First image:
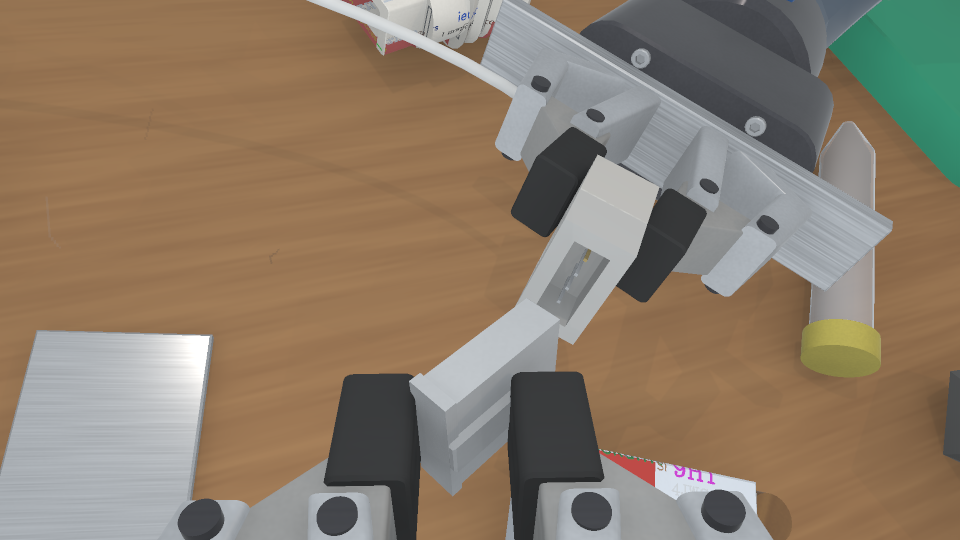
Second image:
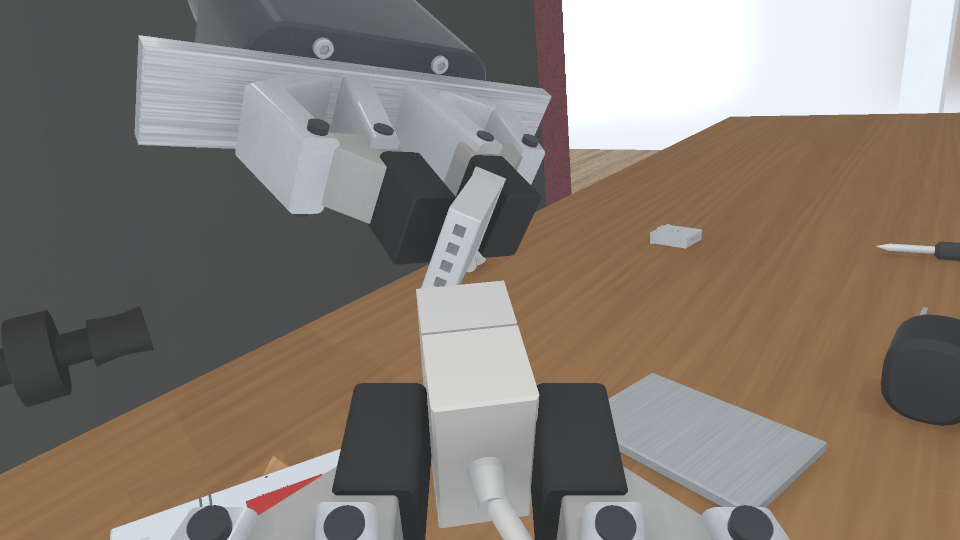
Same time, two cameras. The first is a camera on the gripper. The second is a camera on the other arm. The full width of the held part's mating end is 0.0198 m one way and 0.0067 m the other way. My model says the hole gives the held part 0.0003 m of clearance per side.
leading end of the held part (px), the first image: [541, 350]
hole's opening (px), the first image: [569, 286]
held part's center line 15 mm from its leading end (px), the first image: [476, 404]
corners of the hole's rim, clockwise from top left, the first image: [574, 241], [610, 260], [564, 326], [533, 309]
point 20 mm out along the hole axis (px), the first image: [538, 358]
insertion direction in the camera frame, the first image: [0.37, -0.59, 0.72]
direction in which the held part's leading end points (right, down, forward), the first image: [0.70, -0.48, 0.53]
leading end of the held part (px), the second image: [449, 257]
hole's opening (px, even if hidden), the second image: [461, 346]
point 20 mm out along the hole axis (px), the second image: [448, 278]
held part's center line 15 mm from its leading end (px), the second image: [466, 228]
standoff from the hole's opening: 21.6 mm
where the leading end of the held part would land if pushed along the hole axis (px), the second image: [464, 330]
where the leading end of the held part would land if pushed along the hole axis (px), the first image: [575, 272]
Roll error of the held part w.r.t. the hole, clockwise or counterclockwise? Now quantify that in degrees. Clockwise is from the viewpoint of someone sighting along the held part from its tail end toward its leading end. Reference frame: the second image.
19 degrees counterclockwise
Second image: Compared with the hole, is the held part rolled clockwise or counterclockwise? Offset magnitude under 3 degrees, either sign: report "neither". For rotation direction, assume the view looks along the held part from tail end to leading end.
counterclockwise
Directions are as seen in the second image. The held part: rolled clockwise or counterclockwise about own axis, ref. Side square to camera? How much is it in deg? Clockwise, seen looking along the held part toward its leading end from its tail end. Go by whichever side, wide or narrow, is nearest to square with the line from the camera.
9 degrees clockwise
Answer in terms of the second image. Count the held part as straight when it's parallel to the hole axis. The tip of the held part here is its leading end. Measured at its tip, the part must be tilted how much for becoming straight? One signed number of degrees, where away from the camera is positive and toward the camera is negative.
+13°
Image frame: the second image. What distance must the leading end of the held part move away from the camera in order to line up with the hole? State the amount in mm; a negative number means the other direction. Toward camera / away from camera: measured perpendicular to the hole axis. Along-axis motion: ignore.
3.7
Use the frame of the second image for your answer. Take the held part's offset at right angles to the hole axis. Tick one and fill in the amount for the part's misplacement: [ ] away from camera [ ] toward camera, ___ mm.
Toward camera, 3.7 mm
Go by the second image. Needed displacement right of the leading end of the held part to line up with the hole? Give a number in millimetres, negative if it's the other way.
-1.0
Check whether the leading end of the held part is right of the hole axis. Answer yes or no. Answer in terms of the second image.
yes
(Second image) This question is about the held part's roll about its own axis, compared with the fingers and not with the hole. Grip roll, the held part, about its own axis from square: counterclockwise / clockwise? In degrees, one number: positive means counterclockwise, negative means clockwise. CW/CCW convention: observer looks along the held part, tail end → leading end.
2
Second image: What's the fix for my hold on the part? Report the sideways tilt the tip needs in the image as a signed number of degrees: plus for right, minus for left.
20°
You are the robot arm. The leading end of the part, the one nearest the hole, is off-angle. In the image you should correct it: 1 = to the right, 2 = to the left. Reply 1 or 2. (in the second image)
1
